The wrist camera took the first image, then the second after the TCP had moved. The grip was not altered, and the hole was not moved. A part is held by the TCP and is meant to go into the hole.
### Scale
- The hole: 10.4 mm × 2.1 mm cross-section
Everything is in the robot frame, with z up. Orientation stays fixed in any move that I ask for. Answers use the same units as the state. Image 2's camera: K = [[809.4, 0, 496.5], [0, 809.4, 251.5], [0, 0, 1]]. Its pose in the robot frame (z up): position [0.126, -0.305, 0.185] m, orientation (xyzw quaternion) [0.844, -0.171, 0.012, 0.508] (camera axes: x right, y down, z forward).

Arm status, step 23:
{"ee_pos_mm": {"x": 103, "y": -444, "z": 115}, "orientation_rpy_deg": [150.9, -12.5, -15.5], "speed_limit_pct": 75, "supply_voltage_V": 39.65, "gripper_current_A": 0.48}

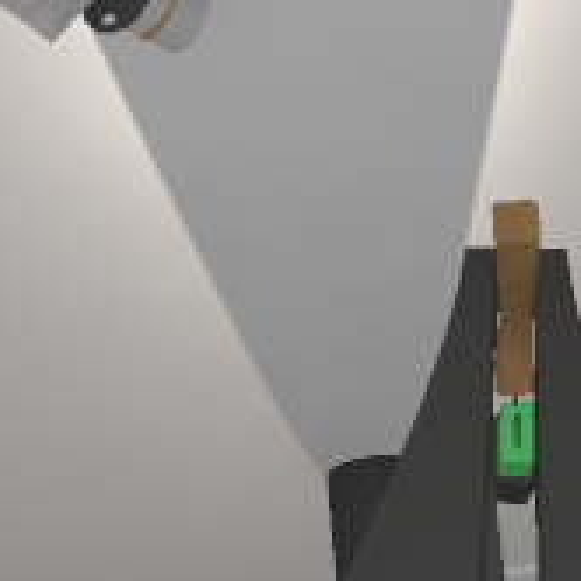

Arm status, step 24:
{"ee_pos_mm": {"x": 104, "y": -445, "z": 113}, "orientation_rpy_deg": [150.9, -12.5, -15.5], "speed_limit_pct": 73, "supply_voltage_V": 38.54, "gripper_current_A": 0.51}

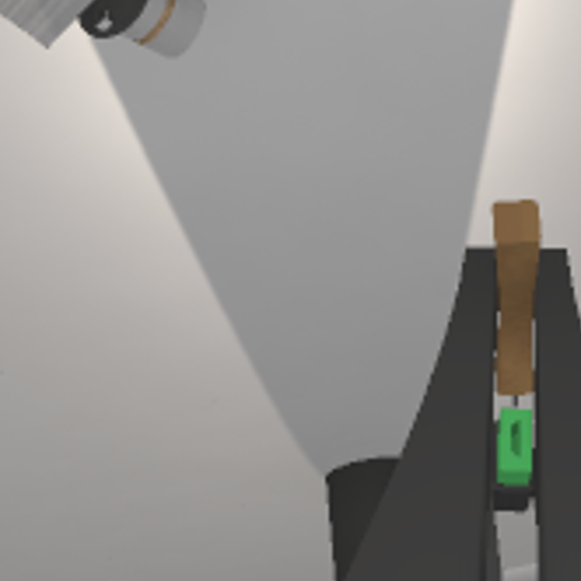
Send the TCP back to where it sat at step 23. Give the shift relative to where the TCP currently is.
{"x": -1, "y": 1, "z": 2}

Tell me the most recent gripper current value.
0.51 A
